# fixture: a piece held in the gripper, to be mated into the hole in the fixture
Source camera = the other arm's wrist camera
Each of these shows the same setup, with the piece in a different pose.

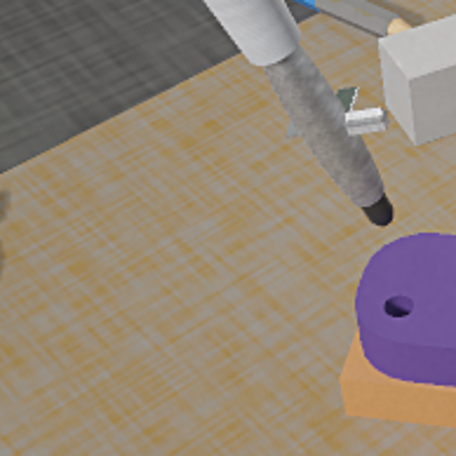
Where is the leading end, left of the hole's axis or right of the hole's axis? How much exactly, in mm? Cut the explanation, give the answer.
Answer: 0.4 mm left
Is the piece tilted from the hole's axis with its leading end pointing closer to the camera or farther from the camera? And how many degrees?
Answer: 1 degree farther
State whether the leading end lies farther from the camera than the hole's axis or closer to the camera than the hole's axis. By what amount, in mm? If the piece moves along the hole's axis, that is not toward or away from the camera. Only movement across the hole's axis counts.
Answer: 3.8 mm farther
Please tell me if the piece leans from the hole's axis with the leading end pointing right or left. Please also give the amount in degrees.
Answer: 19 degrees right

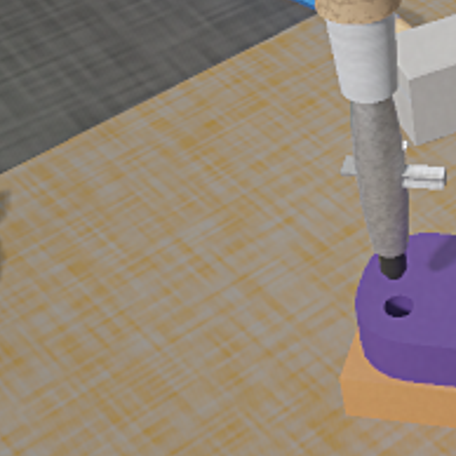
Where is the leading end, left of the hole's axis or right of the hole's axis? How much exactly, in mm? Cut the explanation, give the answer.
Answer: 0.0 mm
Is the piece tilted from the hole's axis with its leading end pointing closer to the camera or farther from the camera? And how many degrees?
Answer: 0 degrees
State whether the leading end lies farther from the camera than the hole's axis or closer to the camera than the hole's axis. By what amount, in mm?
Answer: 0.3 mm farther
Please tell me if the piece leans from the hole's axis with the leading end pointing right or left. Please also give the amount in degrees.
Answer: 0 degrees

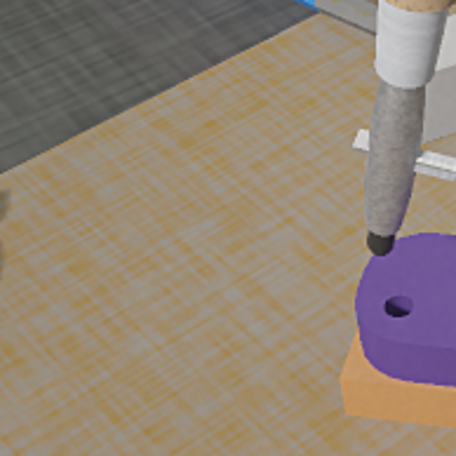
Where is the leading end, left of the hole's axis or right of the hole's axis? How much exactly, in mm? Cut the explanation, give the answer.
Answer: 2.0 mm left
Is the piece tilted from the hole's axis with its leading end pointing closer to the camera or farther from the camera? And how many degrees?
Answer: 6 degrees farther
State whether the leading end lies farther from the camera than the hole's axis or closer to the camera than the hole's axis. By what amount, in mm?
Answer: 0.8 mm closer
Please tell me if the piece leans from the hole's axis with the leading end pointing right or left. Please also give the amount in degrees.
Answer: 11 degrees left

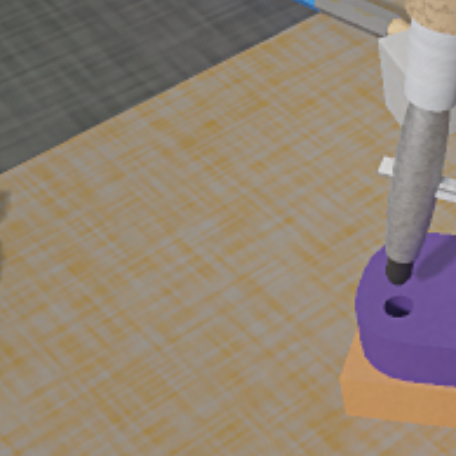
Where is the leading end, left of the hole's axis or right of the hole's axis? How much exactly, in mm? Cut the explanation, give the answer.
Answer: 0.3 mm right
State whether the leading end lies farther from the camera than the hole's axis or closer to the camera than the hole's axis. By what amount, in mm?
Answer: 2.2 mm farther
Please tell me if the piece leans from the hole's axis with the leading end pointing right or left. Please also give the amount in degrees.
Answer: 13 degrees left

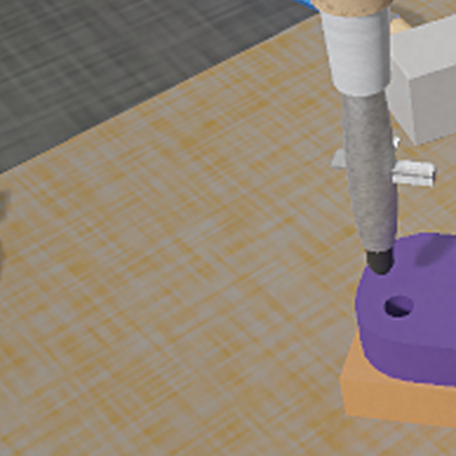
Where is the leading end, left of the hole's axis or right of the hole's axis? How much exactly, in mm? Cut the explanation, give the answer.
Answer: 2.1 mm left
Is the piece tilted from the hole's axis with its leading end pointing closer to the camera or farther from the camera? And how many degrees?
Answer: 0 degrees
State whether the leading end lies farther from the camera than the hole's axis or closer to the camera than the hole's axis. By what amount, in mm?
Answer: 2.1 mm farther
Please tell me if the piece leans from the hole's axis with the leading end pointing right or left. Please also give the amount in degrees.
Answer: 2 degrees left

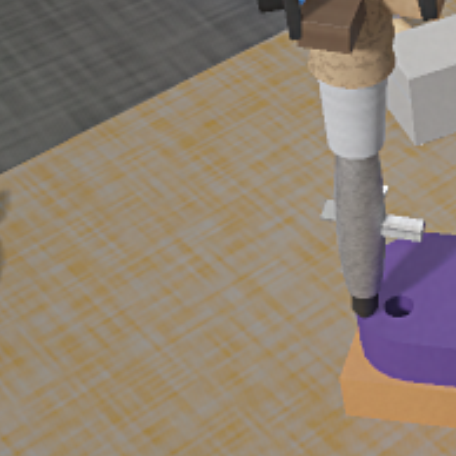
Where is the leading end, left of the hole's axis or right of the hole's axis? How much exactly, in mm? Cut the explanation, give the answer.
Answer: 6.0 mm left
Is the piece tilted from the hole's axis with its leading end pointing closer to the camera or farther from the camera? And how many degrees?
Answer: 3 degrees farther
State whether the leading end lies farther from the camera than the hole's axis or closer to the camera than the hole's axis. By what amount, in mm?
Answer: 0.3 mm closer
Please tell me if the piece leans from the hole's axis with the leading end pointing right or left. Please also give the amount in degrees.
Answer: 4 degrees left

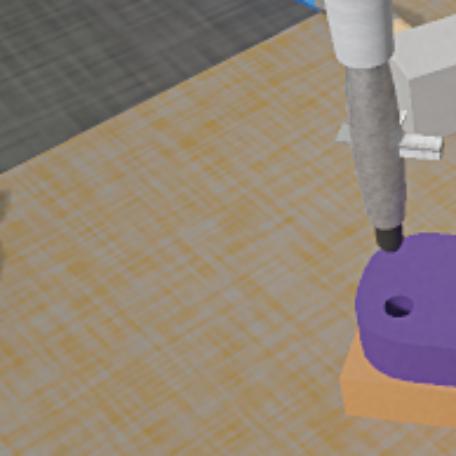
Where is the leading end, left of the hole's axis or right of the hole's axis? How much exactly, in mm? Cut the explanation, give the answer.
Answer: 0.0 mm
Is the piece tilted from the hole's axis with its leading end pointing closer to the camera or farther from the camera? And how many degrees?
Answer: 0 degrees
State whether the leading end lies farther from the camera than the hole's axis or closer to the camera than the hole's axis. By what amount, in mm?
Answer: 0.0 mm
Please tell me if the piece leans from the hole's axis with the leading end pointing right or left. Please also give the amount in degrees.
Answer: 0 degrees
